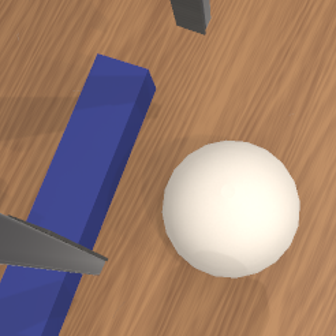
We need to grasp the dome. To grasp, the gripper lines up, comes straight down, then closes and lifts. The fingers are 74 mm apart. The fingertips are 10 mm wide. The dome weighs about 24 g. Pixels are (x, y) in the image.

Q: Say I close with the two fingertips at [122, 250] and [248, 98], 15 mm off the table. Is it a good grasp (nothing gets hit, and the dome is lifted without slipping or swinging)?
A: No.
